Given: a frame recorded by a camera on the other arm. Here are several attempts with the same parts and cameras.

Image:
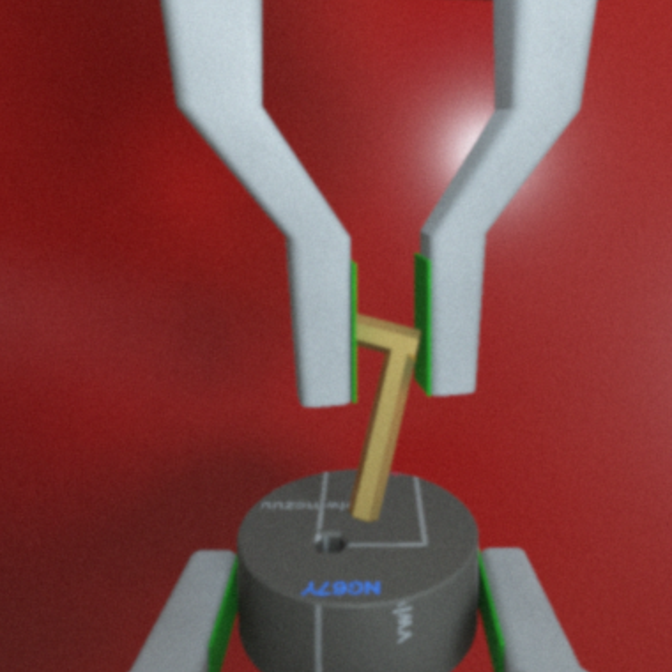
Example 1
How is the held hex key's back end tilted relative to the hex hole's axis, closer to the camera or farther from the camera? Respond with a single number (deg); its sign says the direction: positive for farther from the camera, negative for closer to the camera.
10.0
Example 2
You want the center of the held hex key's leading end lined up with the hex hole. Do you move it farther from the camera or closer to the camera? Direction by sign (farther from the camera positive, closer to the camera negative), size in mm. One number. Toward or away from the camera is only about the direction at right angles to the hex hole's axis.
0
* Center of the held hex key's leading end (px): [362, 516]
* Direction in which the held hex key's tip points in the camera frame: [-0.24, 0.96, -0.14]
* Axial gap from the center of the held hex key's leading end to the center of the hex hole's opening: 4 mm

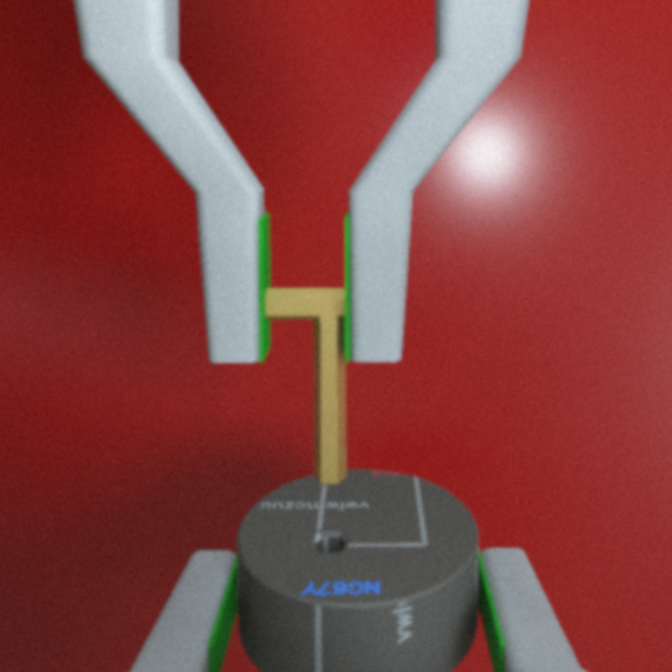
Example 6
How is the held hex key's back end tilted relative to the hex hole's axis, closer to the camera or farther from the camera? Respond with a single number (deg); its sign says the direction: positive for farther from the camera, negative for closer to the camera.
0.0
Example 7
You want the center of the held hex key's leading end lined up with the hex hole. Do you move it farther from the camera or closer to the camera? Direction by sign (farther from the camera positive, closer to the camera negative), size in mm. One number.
0
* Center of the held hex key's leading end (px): [330, 478]
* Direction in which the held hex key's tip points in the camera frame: [0.00, 1.00, 0.04]
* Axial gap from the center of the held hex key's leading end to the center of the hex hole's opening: 12 mm

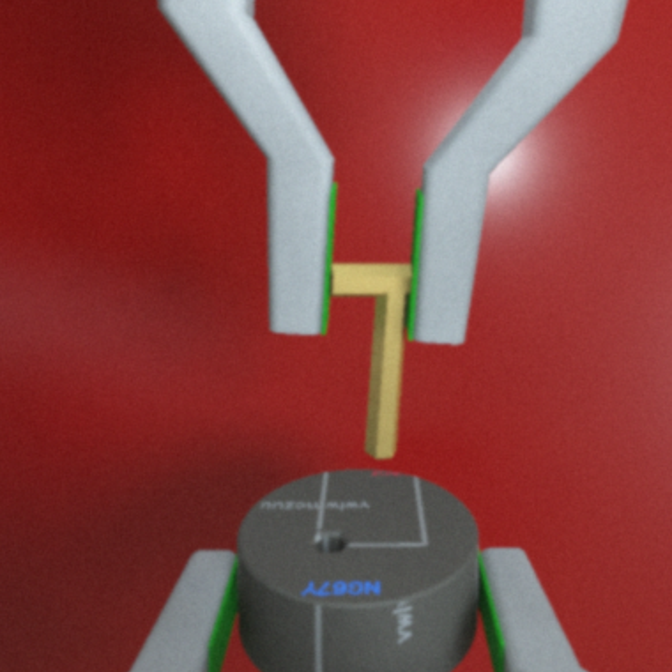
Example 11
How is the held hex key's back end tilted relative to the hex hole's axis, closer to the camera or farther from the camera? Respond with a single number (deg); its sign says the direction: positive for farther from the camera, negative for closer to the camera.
-4.4
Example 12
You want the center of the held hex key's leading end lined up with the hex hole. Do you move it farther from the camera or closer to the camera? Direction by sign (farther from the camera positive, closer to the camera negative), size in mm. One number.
0
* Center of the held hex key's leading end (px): [380, 452]
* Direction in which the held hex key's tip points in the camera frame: [-0.07, 0.99, 0.12]
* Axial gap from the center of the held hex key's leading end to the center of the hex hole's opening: 17 mm

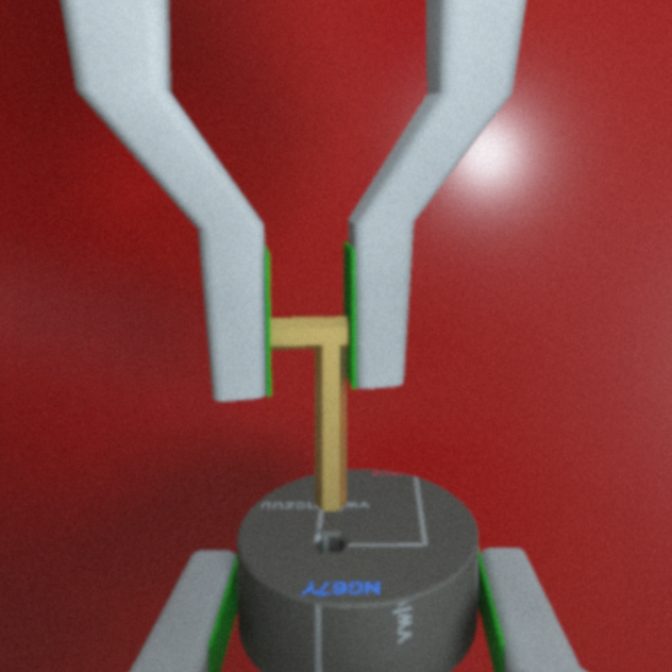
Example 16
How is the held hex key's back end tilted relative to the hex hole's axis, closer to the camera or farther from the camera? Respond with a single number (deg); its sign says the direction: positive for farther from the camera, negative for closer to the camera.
1.0
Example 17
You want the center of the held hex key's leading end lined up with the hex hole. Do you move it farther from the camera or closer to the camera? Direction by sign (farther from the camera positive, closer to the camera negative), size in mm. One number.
-2
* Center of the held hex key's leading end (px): [330, 505]
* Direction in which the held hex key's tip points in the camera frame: [0.00, 1.00, 0.02]
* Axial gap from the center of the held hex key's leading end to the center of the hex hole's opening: 6 mm

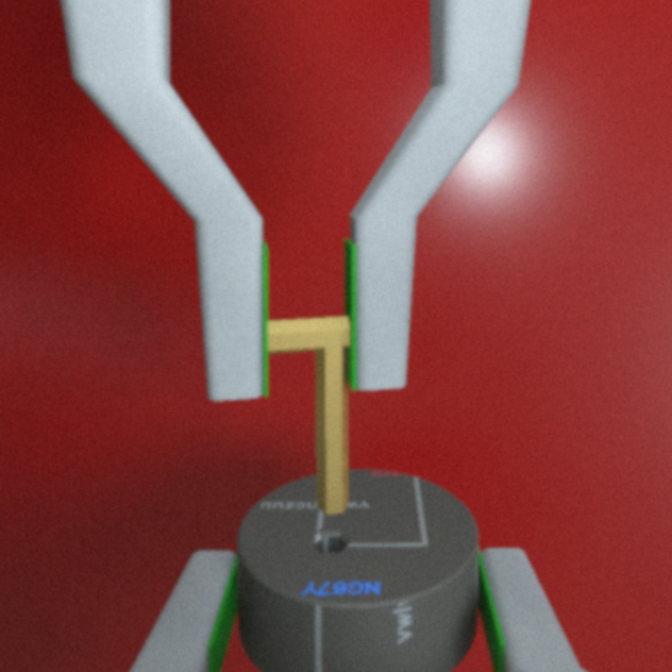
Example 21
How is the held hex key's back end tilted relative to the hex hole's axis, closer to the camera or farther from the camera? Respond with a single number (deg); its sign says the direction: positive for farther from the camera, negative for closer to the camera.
-2.6
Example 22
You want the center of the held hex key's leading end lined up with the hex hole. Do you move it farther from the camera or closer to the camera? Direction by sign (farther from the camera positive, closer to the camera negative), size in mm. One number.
2
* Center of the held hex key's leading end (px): [332, 507]
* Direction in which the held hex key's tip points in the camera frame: [0.00, 1.00, 0.09]
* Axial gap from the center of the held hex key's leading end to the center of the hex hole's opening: 7 mm

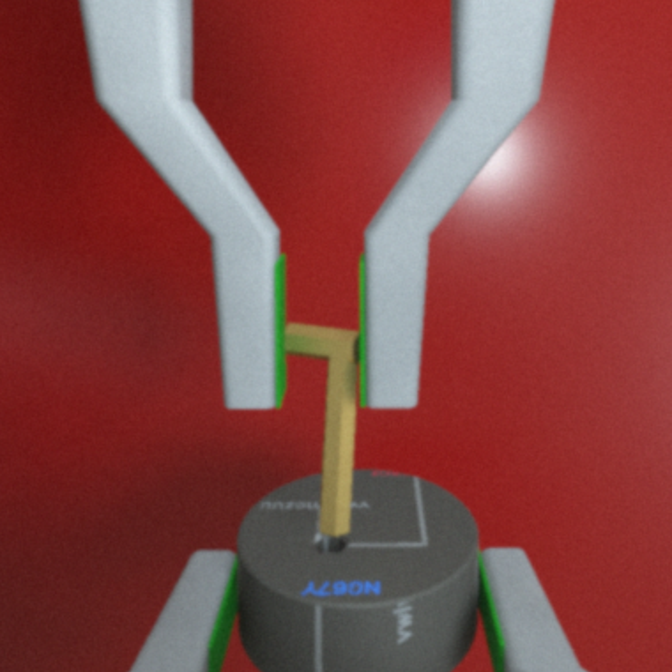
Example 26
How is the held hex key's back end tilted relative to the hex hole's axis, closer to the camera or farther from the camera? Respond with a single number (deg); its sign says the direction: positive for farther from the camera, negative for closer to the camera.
5.6
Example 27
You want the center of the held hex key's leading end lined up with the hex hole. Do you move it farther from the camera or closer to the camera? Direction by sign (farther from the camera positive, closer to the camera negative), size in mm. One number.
4
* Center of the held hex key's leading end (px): [333, 530]
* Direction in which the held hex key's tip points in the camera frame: [-0.05, 1.00, -0.06]
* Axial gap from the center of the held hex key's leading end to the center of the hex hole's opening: 5 mm

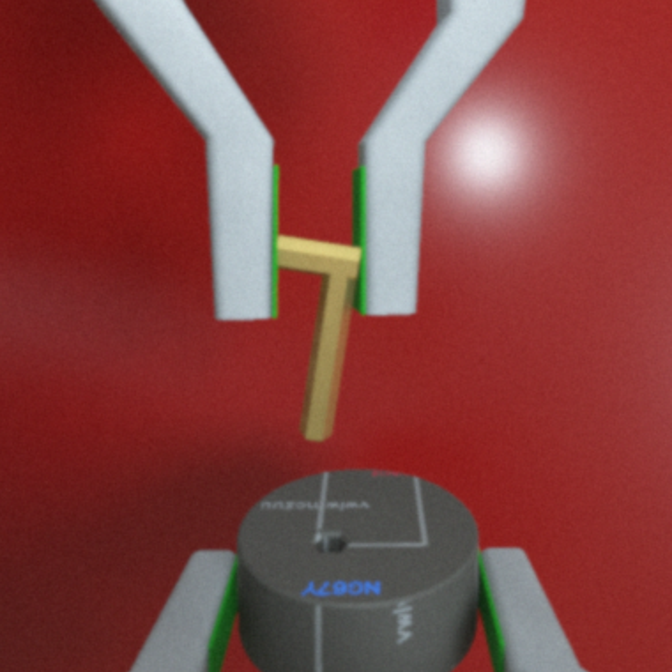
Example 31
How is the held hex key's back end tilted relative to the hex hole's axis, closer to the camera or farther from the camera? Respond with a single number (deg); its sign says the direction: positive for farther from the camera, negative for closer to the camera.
-7.2
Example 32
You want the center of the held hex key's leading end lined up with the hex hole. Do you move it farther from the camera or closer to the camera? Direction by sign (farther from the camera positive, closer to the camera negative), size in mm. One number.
2
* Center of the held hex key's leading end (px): [315, 433]
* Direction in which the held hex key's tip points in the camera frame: [-0.16, 0.98, 0.15]
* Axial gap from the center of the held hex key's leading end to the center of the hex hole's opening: 21 mm

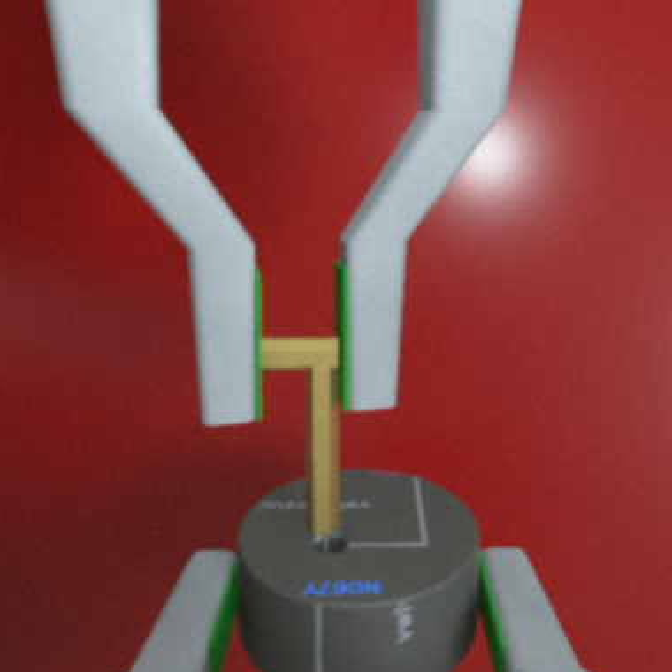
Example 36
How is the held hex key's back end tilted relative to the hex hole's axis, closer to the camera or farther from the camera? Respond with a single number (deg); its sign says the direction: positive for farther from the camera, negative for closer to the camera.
0.0
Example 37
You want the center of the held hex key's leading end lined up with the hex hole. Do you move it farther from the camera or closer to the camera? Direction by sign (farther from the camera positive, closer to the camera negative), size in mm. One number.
1
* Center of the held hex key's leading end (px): [322, 528]
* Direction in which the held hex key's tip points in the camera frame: [0.00, 1.00, 0.04]
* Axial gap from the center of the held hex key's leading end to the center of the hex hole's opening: 3 mm
